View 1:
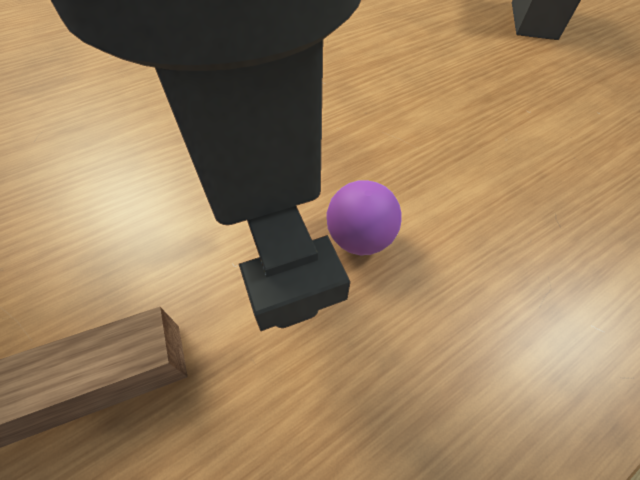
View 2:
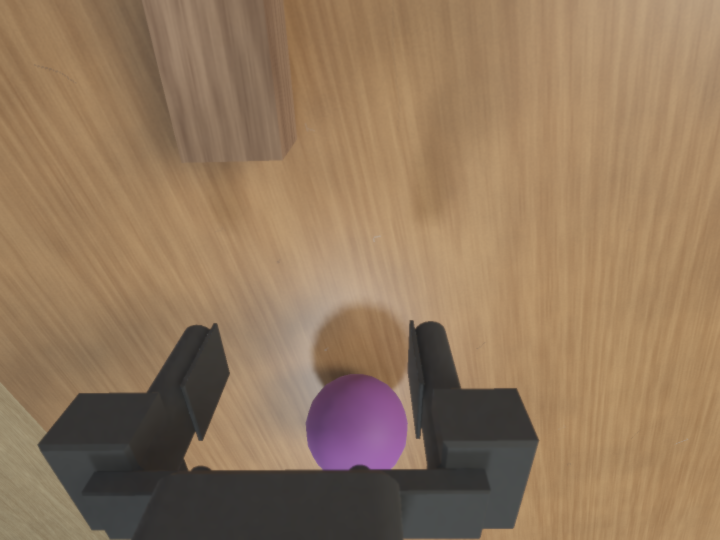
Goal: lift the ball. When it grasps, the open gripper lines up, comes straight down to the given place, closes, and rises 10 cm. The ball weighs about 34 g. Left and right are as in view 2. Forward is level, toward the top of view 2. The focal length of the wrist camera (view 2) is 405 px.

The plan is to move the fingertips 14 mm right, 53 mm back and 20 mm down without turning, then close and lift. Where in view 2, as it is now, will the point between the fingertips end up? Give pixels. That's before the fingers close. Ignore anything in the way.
(357, 407)

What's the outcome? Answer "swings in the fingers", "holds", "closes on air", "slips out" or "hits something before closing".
holds

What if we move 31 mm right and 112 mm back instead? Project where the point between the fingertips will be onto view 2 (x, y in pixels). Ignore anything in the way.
(390, 523)

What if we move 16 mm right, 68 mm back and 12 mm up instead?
(359, 495)
